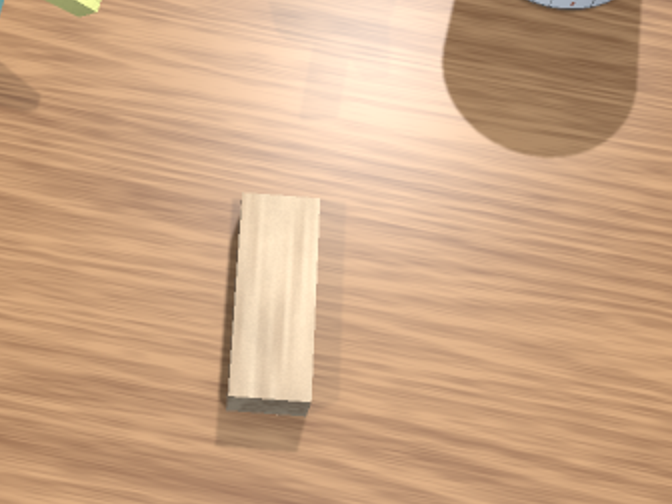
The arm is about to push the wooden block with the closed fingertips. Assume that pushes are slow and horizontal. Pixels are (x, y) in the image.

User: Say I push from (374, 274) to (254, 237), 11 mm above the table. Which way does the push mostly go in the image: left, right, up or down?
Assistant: left

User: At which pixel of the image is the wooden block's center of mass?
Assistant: (273, 302)

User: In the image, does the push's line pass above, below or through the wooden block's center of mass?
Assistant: Above it

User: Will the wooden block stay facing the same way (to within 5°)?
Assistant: No.
